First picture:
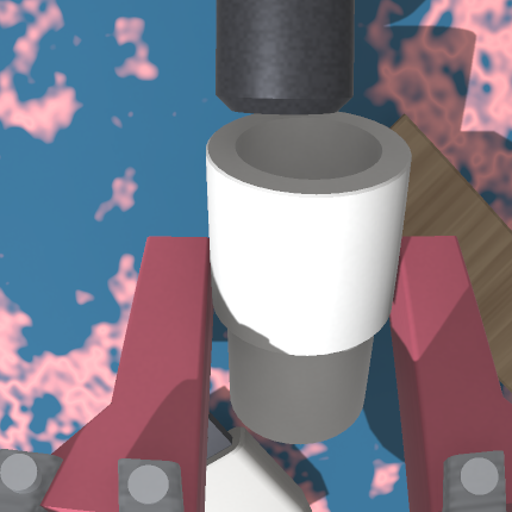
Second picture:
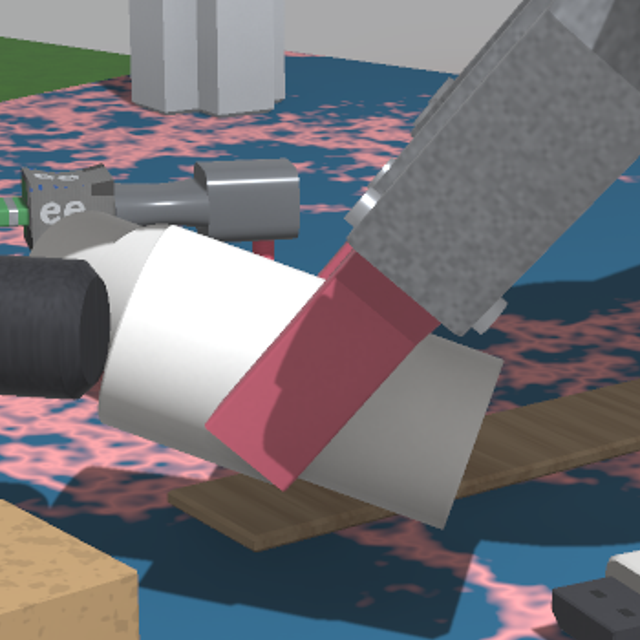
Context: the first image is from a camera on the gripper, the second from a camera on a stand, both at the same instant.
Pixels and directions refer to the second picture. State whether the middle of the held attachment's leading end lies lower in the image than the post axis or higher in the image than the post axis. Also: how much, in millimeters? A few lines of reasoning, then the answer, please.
Leading end at (136, 323), post at (95, 330)
Gap along the axis ≈ 4.5 mm
Pushed straight on, it lands at (102, 321)
Its miss has a component of 9.4 px up in the image
Scale that way ≈ 7.94 px/mm
Offset = 9.4 / 7.94 = 1.2 mm
So: higher, 1.2 mm

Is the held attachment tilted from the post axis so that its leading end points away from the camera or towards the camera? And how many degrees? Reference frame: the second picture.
towards, 6°

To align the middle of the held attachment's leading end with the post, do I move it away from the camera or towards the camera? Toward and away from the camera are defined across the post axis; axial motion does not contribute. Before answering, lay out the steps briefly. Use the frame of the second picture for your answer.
The second picture: leading end at (136, 323), post at (95, 330)
The first picture: leading end at (308, 145), post at (284, 110)
Let g be the gap along the axis, d the offset away from the second picture's camera, and s the offset downward in the second picture
s ≈ -1.2 mm
In the second picture it looks 5.1 mm out along the axis: 0.96 g + 0.28 d = 5.1
In the first picture it looks 3.3 mm across the axis (right is positive): 0.94 d - 0.33 s = 3.3
Solving: g = 4.4 mm, d = 3.1 mm
So: towards
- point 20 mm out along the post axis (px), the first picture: (281, 260)
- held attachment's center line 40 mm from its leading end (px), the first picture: (298, 370)
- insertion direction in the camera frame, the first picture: [0.01, -0.99, -0.14]
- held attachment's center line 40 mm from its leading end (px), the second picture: (434, 430)
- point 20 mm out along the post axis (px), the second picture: (252, 340)
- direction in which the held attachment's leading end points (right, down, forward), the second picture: [-0.94, -0.34, -0.02]
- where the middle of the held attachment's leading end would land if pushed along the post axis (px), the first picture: (309, 110)
